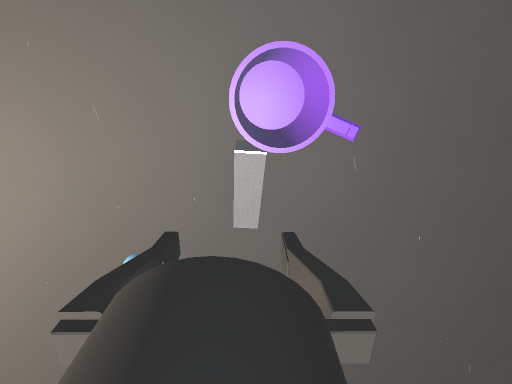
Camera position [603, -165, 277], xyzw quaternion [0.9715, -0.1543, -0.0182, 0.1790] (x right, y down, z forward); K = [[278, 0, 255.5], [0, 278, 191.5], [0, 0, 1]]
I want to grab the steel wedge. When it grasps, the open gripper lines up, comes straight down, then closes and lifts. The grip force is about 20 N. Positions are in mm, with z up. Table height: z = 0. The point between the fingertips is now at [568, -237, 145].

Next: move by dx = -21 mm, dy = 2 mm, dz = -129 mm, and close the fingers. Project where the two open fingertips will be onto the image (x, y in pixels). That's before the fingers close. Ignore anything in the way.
[190, 178] and [246, 178]

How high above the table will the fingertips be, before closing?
16 mm

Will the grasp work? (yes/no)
no

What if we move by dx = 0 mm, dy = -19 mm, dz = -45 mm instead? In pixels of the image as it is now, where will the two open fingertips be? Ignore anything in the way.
[204, 231] and [281, 231]

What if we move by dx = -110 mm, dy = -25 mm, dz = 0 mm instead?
[28, 326] and [120, 325]
